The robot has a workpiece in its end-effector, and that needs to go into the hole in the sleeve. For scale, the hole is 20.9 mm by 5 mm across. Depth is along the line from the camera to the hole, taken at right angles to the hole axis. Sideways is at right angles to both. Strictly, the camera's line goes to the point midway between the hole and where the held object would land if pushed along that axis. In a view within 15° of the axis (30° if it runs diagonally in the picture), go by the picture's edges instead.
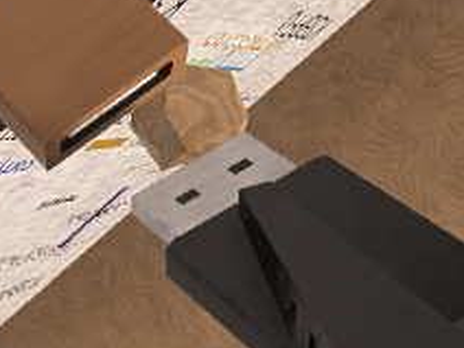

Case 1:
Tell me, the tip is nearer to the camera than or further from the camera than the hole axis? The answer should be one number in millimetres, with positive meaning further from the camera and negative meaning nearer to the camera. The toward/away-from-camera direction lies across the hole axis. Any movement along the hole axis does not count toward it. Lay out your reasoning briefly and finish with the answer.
Tip at [188, 172], hole at [115, 107]
Gap along the axis ≈ 14.4 mm
Pushed straight in, it lands at [124, 108]
Its miss has a component of 5.7 px further from the camera
Scale that way ≈ 2.23 px/mm
Offset = 5.7 / 2.23 = 2.6 mm
Answer: 2.6
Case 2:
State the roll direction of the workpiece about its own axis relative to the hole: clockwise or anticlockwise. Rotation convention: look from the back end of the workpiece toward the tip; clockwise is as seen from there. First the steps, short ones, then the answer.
Across its tip, its midline runs from [130, 206] to [246, 139]
Matched to the hole, that would run from [132, 213] to [245, 132]
So it's rolled about 10° clockwise
Answer: Clockwise
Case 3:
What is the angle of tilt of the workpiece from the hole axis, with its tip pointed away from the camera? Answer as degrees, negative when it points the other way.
20
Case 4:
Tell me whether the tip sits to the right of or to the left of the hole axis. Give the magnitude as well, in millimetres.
Right, 0.8 mm
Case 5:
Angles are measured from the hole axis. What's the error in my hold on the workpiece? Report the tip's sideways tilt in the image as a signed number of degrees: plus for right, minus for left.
-7°
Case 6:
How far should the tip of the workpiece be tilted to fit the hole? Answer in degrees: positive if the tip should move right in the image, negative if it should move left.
+7°
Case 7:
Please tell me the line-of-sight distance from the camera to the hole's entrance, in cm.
16.1 cm
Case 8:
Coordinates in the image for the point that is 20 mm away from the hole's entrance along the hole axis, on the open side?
[207, 200]
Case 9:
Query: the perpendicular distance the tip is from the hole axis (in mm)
2.7 mm
